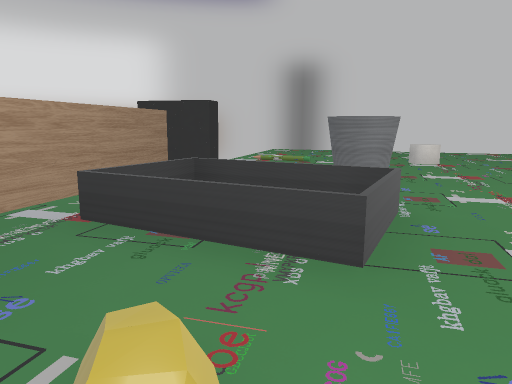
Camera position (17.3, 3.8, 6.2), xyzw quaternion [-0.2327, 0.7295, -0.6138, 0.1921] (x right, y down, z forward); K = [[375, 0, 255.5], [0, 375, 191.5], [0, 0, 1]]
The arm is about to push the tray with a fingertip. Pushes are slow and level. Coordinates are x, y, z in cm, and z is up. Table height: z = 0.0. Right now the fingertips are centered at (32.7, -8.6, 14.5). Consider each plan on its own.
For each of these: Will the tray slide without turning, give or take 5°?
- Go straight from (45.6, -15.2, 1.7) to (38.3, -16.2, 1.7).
Yes.
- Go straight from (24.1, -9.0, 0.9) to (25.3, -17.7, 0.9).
No.
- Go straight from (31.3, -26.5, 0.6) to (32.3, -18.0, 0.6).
Yes.
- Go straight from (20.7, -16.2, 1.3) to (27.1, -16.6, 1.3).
Yes.
